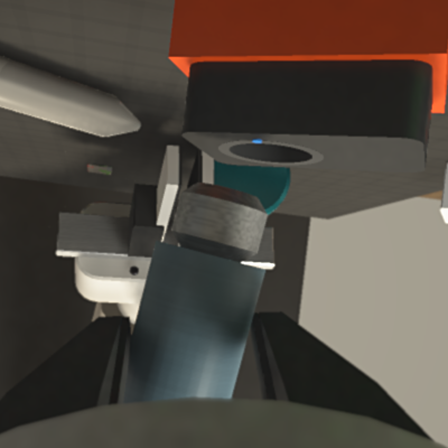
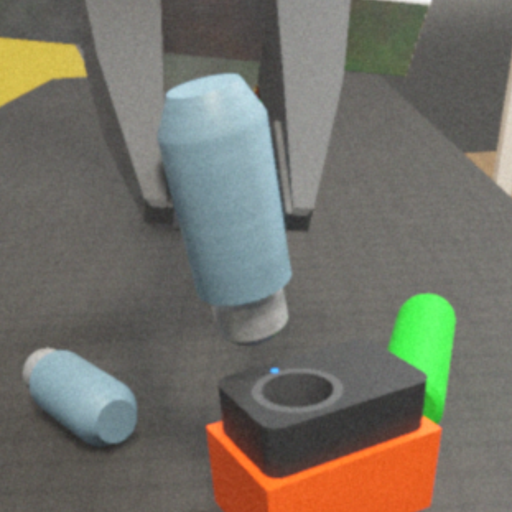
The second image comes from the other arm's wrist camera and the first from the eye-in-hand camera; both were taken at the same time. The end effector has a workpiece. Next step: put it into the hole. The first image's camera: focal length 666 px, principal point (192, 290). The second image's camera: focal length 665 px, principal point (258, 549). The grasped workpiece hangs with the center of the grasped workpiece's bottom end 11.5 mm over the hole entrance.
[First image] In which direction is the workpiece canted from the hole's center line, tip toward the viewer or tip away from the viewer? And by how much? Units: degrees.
3° toward
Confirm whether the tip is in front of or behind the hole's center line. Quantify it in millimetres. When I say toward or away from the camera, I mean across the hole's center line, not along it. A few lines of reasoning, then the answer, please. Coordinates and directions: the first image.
The first image: tip at (227, 190), hole at (270, 153)
The second image: tip at (254, 332), hole at (297, 389)
Let g be the gap along the axis, d the offset away from the first image's camera, and s the offset to the right in the first image
s ≈ -8.4 mm
In the first image it looks 8.6 mm out along the axis: 0.98 g + 0.21 d + 0.01 s = 8.6
In the second image it looks 15.0 mm out along the axis: 0.89 g - 0.45 d + 0.11 s = 15.0
Solving: g = 11.5 mm, d = -12.5 mm
Answer: 12.5 mm in front
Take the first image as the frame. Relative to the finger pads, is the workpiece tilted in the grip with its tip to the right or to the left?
right
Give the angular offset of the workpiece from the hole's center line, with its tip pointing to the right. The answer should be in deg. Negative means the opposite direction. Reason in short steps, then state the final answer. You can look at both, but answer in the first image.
Tip at (227, 190)
30 mm back along its center line: (191, 327)
If it were straight, that would be at (211, 331)
The difference has a component of 20.4 px to the left
At about 4.68 px/mm, that's 20.4 / 4.68 = 4.4 mm
Its tail end leans asin(4.4 / 30) = 8° that way, so its tip points to the right
Answer: 8
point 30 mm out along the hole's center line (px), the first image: (255, 282)
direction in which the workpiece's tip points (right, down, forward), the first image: [0.25, -0.97, -0.06]
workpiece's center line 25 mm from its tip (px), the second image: (234, 237)
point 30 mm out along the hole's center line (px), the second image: (295, 273)
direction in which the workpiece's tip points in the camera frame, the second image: [0.19, 0.69, 0.70]
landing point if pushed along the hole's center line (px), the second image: (256, 373)
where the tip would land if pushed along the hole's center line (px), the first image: (233, 136)
